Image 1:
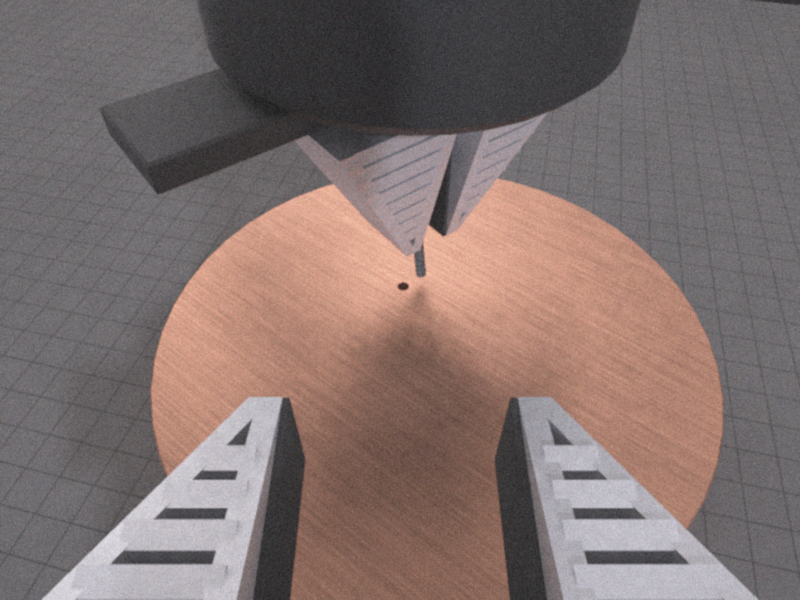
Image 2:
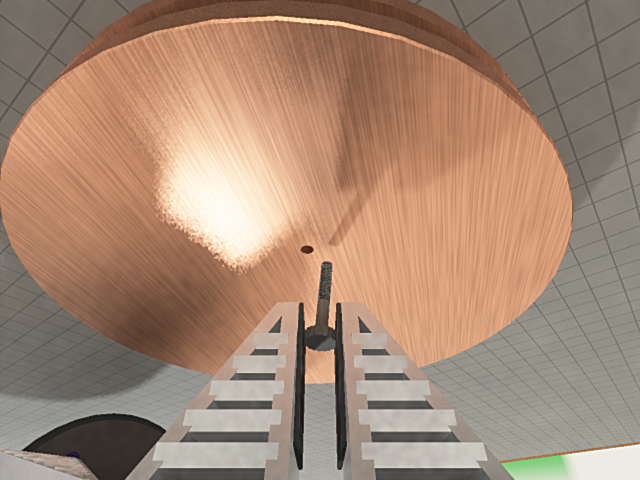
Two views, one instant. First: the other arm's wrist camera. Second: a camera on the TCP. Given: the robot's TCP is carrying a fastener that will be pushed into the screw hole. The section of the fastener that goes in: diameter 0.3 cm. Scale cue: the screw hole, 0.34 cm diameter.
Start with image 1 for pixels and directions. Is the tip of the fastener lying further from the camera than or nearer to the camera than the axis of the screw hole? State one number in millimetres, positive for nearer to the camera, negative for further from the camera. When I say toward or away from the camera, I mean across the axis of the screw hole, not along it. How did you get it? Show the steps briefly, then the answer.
Image 1: leading end at (421, 274), screw hole at (403, 286)
Image 2: leading end at (327, 264), screw hole at (307, 249)
Let g be the gap along the axis, d the offset away from image 1's camera, and s the offset to the right in image 1
s ≈ 5.0 mm
In image 1 it looks 3.5 mm out along the axis: 0.69 g + 0.73 d - 0.02 s = 3.5
In image 2 it looks 3.6 mm out along the axis: 0.77 g - 0.51 d + 0.38 s = 3.6
Solving: g = 3.4 mm, d = 1.7 mm
So: -1.7

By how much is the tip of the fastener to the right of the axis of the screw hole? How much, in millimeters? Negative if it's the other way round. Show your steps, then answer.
Leading end at (421, 274), screw hole at (403, 286)
Gap along the axis ≈ 3.3 mm
Pushed straight in, it lands at (420, 282)
Its miss has a component of 17.5 px to the right
Scale that way ≈ 3.47 px/mm
Offset = 17.5 / 3.47 = 5.0 mm
So: 5.0
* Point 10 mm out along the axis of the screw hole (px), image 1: (403, 261)
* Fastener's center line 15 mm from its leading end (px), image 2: (322, 315)
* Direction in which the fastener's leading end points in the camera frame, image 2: [0.08, -0.72, 0.69]
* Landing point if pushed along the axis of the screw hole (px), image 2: (326, 254)

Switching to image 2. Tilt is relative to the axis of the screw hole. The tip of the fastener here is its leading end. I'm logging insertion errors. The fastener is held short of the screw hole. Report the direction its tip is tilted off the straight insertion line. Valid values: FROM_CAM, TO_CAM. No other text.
FROM_CAM

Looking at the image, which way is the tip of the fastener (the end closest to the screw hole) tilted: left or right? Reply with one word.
right

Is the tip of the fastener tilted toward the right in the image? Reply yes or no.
yes
